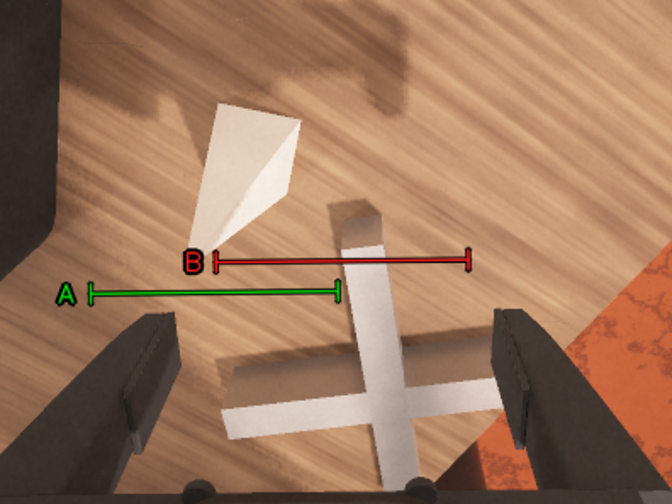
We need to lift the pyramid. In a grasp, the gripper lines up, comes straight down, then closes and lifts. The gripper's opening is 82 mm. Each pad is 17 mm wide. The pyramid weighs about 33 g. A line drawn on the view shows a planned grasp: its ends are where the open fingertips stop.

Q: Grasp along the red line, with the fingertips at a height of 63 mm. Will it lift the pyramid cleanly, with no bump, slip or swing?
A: No
